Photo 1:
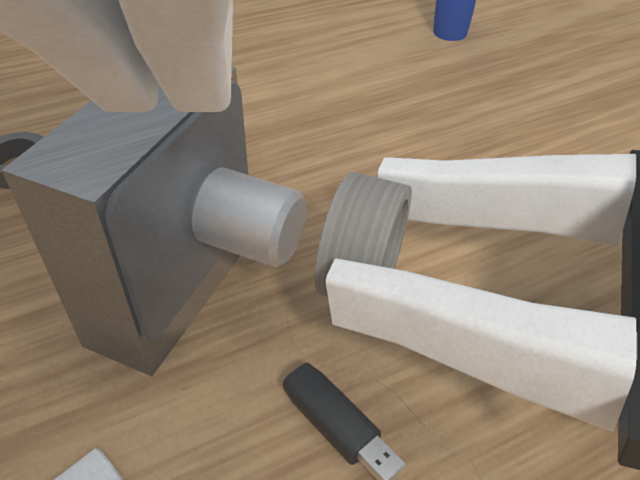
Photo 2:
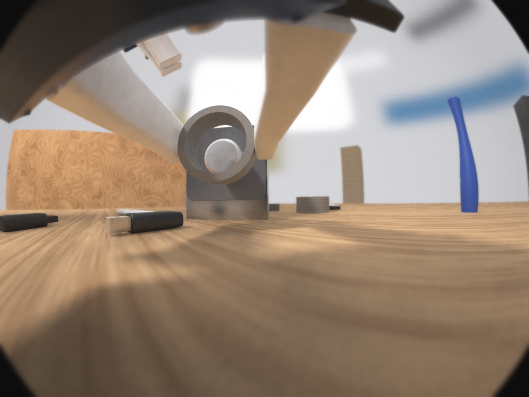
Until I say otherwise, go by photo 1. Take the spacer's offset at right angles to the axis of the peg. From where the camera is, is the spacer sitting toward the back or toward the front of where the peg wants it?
back

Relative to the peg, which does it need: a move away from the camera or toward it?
toward

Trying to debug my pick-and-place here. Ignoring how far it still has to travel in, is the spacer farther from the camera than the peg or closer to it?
Farther

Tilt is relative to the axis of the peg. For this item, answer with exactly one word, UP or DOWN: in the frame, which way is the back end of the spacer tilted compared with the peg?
UP

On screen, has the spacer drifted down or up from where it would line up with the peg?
Up

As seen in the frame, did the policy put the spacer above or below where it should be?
Above

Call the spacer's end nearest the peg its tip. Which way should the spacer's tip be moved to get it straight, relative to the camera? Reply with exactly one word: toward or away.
away

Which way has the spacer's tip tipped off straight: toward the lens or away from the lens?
Toward the lens, by 2.4°.

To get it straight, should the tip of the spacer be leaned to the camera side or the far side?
Lean it 2.4° to the far side.
